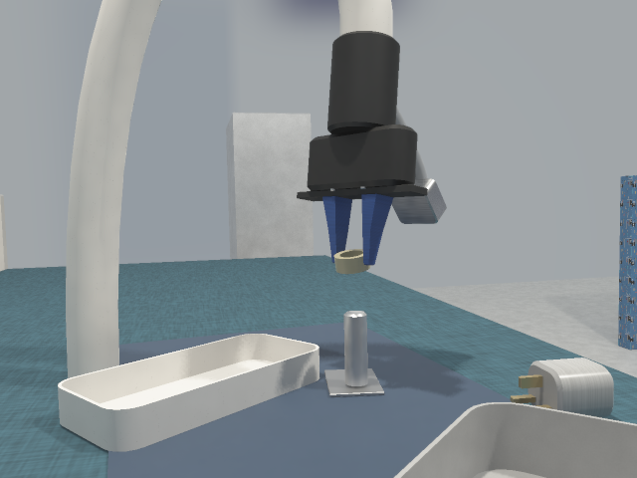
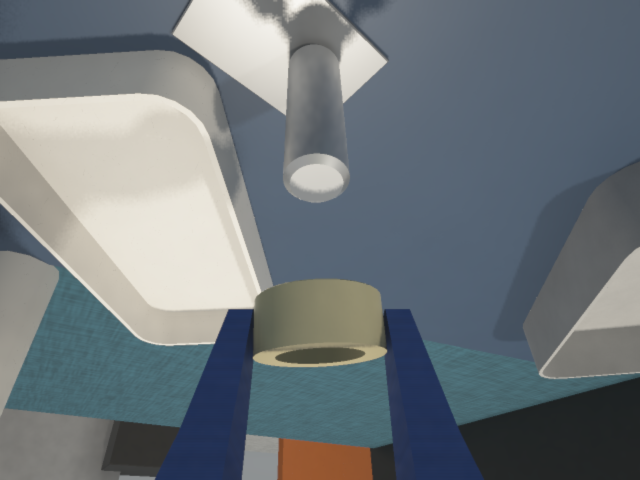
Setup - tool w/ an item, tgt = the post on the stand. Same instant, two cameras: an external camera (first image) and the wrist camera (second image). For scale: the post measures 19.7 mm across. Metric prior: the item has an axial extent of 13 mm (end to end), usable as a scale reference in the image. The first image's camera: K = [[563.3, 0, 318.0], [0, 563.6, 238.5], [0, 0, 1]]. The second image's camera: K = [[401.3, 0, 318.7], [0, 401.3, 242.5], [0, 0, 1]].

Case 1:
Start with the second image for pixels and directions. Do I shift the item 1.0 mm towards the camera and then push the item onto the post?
No. Swing the item's back end 11.3 degrees towards the camera, pivoting on its leading end. Then make that move, and guide it straight on.
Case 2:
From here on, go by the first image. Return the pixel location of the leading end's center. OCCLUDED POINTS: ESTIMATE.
[353, 268]
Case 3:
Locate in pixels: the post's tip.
[355, 312]
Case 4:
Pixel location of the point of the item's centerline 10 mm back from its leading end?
[351, 257]
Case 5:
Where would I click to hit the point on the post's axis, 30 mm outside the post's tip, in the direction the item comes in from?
[354, 277]
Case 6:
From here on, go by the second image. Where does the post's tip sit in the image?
[316, 184]
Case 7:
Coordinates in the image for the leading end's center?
[317, 300]
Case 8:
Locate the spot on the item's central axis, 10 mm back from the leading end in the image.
[319, 342]
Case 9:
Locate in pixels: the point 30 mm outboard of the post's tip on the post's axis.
[318, 271]
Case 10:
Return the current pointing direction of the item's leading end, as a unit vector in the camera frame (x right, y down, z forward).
[-0.05, -0.90, 0.43]
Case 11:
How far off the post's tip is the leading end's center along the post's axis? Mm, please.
37.5 mm
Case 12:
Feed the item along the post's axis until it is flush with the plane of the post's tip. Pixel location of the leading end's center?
[315, 186]
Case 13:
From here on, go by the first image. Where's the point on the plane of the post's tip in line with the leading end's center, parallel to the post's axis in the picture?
[354, 312]
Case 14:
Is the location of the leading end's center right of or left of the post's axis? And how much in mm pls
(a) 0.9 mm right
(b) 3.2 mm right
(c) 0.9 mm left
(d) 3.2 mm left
c
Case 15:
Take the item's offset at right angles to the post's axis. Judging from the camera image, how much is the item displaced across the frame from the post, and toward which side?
0.9 mm toward the left
